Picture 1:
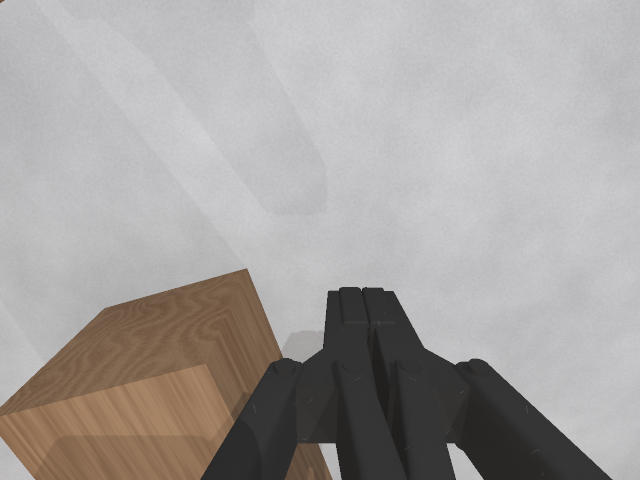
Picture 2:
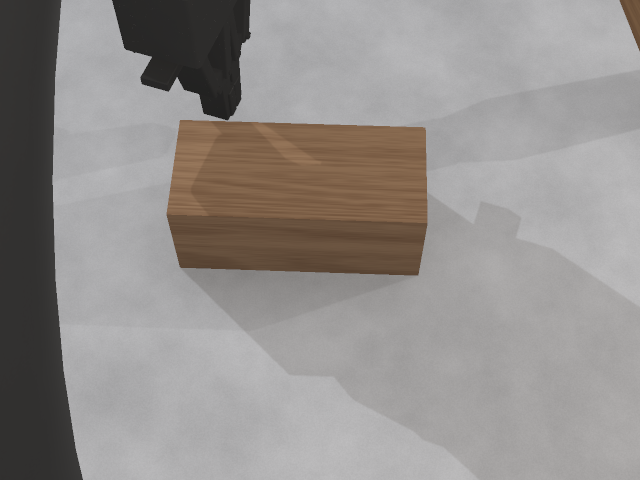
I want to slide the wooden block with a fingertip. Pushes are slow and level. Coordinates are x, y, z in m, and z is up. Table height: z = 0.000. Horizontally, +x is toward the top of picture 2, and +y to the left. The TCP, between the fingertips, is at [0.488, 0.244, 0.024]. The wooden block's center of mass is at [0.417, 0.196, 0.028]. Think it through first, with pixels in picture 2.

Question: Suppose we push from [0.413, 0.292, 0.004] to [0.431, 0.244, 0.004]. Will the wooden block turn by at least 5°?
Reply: Center of mass: [300, 198]
Path: [135, 226] to [220, 201]
Looking along the push, its line passes 0.030 m left of the center of mass.
Pushing on the left turns it clockwise.
Answer: Yes.
